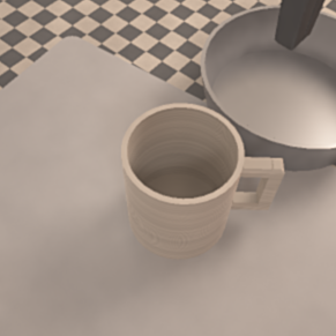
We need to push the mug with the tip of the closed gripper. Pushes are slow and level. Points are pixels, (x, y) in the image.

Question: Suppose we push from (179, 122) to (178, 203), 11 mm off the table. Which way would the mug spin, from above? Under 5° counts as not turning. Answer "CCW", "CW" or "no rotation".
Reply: CCW
